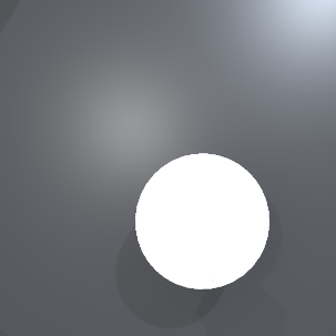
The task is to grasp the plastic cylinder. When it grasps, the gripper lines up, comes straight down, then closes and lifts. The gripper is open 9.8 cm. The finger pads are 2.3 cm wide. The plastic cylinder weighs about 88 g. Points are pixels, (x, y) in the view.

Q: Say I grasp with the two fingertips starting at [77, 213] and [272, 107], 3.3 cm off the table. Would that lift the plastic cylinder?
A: No.
